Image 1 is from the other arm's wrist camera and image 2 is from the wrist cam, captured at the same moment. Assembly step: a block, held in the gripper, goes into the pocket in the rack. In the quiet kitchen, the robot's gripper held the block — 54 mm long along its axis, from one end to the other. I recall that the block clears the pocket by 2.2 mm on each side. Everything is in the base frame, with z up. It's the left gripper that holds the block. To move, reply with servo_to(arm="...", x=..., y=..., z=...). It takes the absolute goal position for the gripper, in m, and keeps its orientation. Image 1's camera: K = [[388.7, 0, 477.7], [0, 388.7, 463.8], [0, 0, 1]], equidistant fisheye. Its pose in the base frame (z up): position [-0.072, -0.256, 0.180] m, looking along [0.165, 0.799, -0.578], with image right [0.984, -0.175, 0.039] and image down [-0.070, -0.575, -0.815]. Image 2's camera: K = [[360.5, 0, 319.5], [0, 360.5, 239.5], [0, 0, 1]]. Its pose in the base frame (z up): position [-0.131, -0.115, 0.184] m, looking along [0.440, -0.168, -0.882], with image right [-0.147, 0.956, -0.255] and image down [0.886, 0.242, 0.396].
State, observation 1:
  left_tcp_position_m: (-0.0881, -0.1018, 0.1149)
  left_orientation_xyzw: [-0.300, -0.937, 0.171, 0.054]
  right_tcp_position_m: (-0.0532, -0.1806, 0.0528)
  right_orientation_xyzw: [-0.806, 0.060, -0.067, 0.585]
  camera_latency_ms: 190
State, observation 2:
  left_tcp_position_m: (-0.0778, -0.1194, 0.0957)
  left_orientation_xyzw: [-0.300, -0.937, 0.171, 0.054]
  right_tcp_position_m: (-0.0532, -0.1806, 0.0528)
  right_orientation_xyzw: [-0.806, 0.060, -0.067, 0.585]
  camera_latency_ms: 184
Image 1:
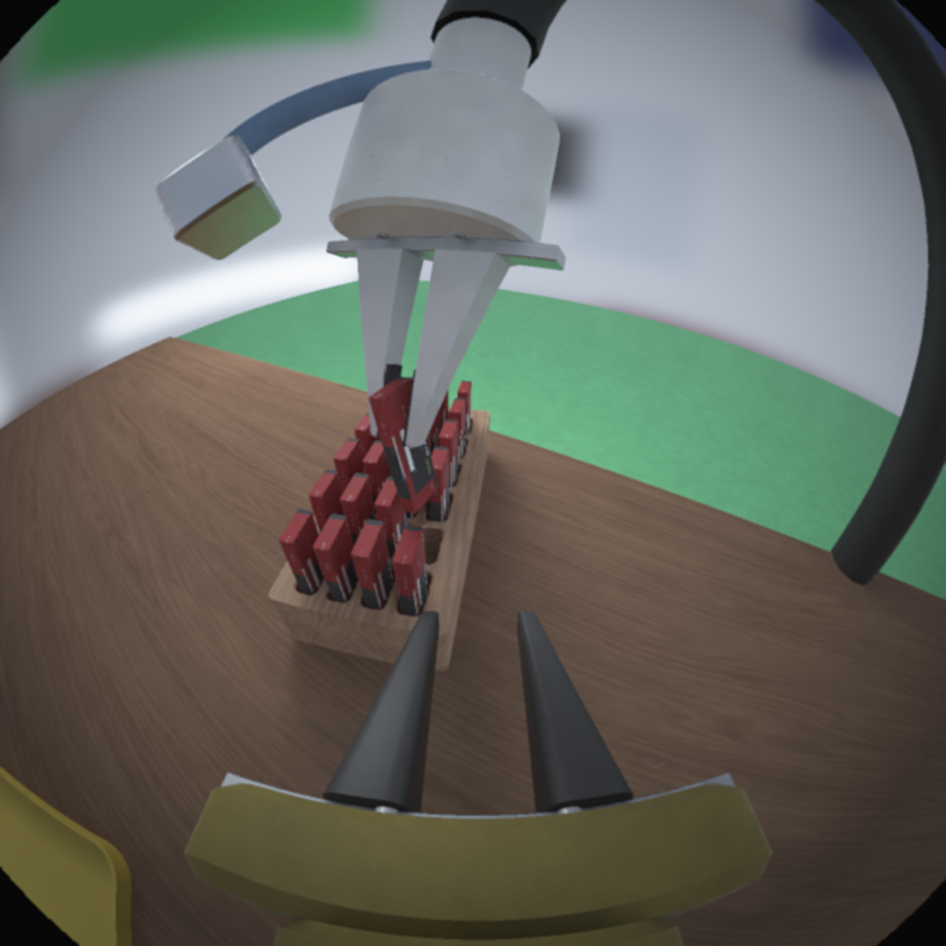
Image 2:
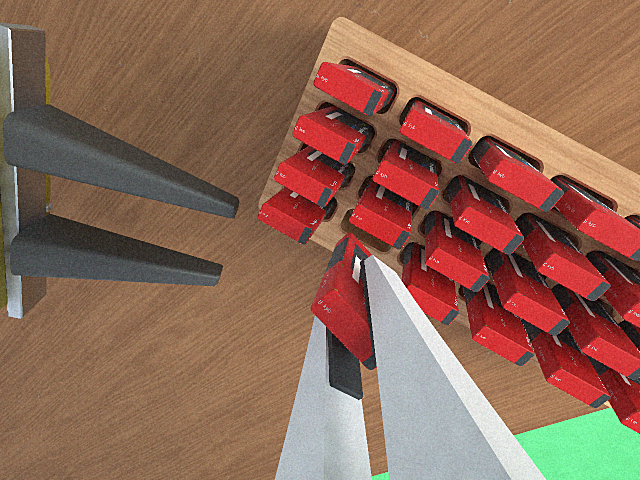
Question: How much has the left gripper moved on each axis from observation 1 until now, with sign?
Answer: (0.0103, -0.0176, -0.0192)
